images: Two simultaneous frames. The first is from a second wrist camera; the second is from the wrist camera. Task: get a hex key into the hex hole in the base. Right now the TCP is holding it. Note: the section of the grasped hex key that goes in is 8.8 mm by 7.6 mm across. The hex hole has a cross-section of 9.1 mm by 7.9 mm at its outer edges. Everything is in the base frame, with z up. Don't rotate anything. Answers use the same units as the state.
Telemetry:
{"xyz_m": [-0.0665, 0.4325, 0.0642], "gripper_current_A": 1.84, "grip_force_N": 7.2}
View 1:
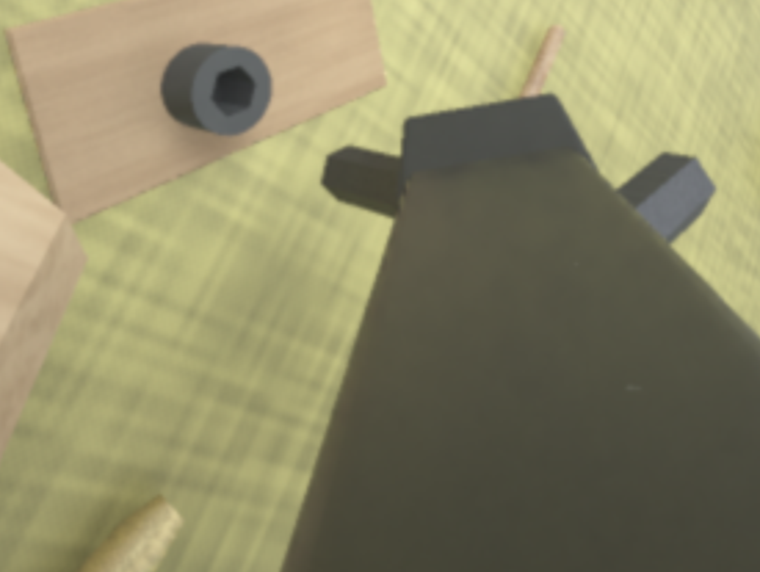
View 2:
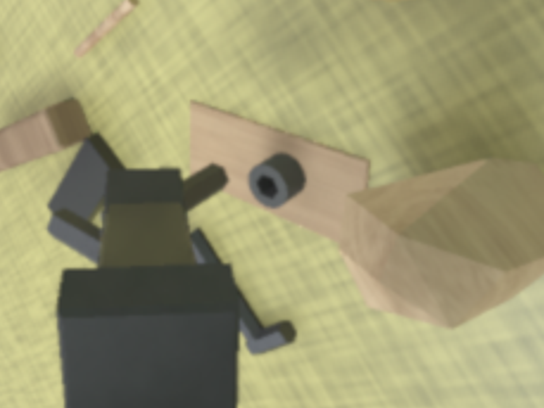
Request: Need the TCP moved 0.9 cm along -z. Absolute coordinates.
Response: [-0.0665, 0.4325, 0.0552]
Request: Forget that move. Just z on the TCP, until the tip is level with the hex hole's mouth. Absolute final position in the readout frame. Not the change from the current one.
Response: [-0.0665, 0.4325, 0.0422]
